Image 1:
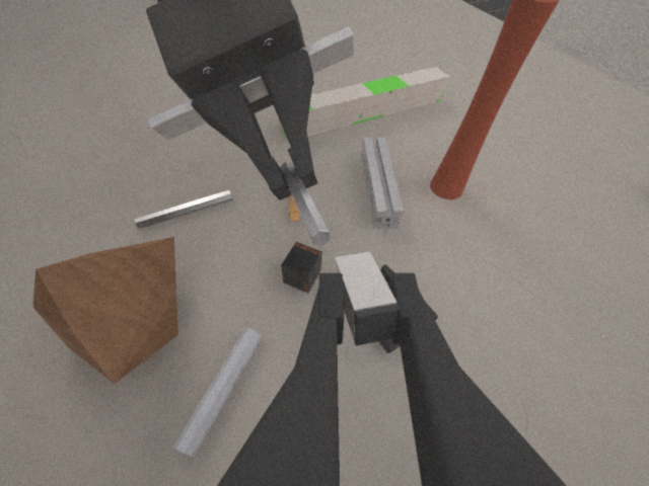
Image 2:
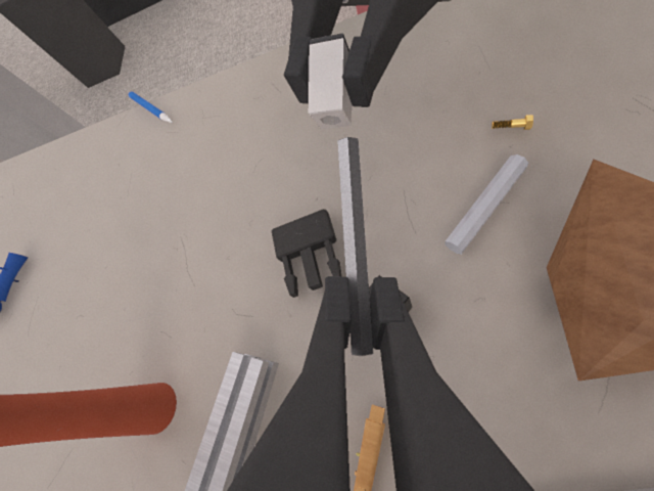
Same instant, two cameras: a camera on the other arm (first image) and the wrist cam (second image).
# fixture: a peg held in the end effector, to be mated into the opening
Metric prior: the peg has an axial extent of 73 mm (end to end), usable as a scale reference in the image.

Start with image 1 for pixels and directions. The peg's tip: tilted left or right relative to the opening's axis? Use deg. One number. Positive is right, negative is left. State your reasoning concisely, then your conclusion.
Tip at (321, 238)
50 mm back along its center line: (295, 184)
If it were straight, that would be at (303, 185)
The difference has a component of 7.4 px left
At about 1.95 px/mm, that's 7.4 / 1.95 = 3.8 mm
Its tail end leans asin(3.8 / 50) = 4° that way, so its tip points right
Answer: 4

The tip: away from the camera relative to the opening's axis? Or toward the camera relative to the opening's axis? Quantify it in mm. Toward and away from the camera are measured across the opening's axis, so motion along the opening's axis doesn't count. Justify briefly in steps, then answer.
Image 1: tip at (321, 238), opening at (352, 268)
Image 2: tip at (348, 141), opening at (330, 120)
Let g be the gap along the axis, d the offset away from image 1's camera, and s the offset to the right in image 1
s ≈ -6.7 mm
In image 1 it looks 15.5 mm out along the axis: 0.67 g - 0.74 d - 0.03 s = 15.5
In image 2 it looks 6.8 mm out along the axis: 0.91 g + 0.42 d + 0.02 s = 6.8
Solving: g = 12.1 mm, d = -9.7 mm
Answer: Toward, 9.7 mm

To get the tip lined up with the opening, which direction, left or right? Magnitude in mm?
Right, 6.7 mm

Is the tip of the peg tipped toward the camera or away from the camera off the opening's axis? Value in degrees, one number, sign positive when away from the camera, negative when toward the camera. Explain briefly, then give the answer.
Tip at (321, 238)
50 mm back along its center line: (295, 184)
If it were straight, that would be at (303, 185)
The difference has a component of 3.8 px toward the camera
At about 1.81 px/mm, that's 3.8 / 1.81 = 2.1 mm
Its tail end leans asin(2.1 / 50) = 2° that way, so its tip points away from the camera
Answer: 2
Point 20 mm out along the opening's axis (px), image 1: (339, 239)
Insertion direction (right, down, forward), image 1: [0.20, 0.56, -0.80]
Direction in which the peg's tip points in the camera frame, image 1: [0.29, 0.56, -0.77]
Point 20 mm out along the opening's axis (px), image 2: (329, 171)
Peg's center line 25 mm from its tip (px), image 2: (353, 210)
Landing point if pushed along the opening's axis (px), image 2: (348, 108)
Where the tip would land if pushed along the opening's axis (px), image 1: (327, 256)

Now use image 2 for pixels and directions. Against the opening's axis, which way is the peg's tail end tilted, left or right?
Right

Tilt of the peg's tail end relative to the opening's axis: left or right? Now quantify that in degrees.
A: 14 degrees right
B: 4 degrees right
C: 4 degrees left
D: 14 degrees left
B
